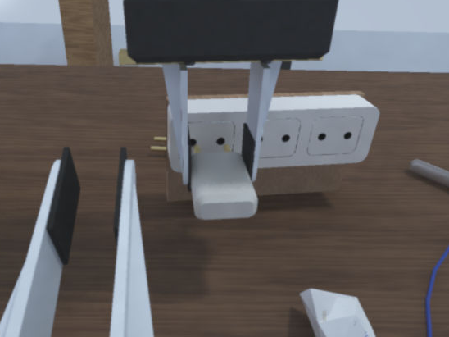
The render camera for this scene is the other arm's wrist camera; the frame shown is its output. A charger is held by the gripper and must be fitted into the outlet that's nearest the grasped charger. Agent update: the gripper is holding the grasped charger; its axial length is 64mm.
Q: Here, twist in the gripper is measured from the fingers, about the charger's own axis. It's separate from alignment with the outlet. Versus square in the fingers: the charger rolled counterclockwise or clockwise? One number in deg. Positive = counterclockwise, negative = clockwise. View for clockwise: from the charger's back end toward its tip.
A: 0
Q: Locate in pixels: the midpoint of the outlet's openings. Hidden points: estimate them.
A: [206, 142]
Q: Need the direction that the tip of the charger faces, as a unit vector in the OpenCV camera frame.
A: [-0.07, -0.50, 0.86]
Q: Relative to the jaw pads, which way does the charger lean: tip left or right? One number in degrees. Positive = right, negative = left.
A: 0
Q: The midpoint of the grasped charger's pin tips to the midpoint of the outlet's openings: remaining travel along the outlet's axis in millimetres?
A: 6.8 mm
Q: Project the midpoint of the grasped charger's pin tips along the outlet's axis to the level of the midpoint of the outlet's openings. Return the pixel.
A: [209, 142]
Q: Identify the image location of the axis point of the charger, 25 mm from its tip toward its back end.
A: [216, 167]
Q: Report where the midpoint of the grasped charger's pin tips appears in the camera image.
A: [211, 147]
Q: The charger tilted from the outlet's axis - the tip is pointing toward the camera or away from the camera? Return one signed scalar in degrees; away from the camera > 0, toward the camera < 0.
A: 1
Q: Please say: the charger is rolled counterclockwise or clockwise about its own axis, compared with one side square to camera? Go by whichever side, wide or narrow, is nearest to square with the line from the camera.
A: clockwise
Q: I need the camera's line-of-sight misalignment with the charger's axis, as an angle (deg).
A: 30
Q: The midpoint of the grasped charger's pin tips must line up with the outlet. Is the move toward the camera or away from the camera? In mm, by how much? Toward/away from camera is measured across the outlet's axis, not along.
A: 0.8 mm toward
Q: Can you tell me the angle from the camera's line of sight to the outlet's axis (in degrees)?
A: 30
